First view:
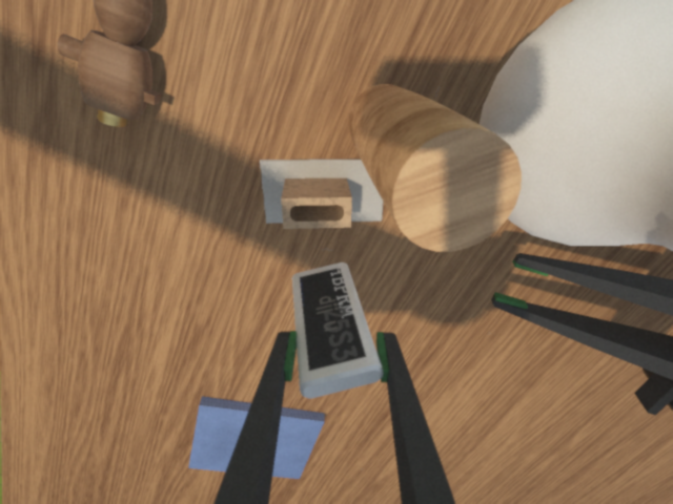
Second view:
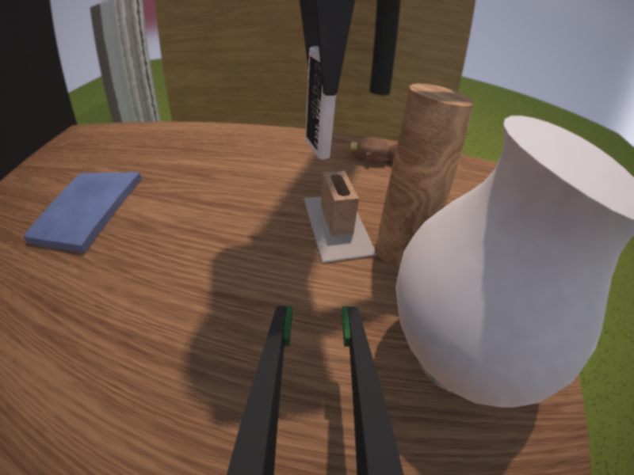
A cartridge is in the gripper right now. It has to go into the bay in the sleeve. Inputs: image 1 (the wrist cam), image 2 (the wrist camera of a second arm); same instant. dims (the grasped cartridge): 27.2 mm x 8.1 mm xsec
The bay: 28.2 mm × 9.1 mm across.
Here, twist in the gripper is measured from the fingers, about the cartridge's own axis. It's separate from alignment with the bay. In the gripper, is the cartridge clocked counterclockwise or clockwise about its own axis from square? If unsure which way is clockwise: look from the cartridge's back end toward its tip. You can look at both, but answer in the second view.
Counterclockwise
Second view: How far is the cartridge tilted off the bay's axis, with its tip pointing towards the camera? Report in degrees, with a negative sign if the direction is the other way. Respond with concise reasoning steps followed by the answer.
If it were straight, the cartridge would be seen about 63° from end-on
It's seen about 58° from end-on
Its back end leans 63 - 58 = 5° towards the camera, so its tip points away from the camera
Answer: -5
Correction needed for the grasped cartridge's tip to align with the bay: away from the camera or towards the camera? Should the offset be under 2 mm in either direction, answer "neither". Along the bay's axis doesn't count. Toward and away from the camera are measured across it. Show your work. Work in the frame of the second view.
The second view: tip at [317, 149], bay at [340, 184]
The first view: tip at [320, 273], bay at [317, 213]
Let g be the gap along the axis, d the offset away from the second view's camera, and s the offset to the right in the second view
s ≈ -17.2 mm
In the second view it looks 21.7 mm out along the axis: 0.83 g + 0.55 d + 0.03 s = 21.7
In the first view it looks 0.5 mm across the axis (right is positive): -0.96 d + 0.28 s = 0.5
Solving: g = 30.4 mm, d = -5.5 mm
Answer: Away
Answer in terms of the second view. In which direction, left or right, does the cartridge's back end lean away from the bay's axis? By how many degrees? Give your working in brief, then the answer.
Tip at [317, 149]
30 mm back along its center line: [319, 107]
If it were straight, that would be at [318, 105]
The difference has a component of 1.3 px right
At about 1.68 px/mm, that's 1.3 / 1.68 = 0.8 mm
Its back end leans asin(0.8 / 30) = 2° that way, so its tip points left
Answer: 2° right
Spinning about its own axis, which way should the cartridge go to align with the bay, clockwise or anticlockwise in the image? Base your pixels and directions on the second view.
It should go clockwise.
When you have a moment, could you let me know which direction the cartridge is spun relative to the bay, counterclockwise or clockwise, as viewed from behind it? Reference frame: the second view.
Counterclockwise
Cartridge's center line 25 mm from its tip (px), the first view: [326, 306]
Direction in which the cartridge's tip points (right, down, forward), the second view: [-0.06, 0.66, 0.74]
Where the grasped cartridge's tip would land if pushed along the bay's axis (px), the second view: [315, 187]
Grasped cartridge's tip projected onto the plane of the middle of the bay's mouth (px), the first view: [319, 243]
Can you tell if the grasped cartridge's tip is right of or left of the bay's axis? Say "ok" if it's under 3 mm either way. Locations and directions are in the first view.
ok
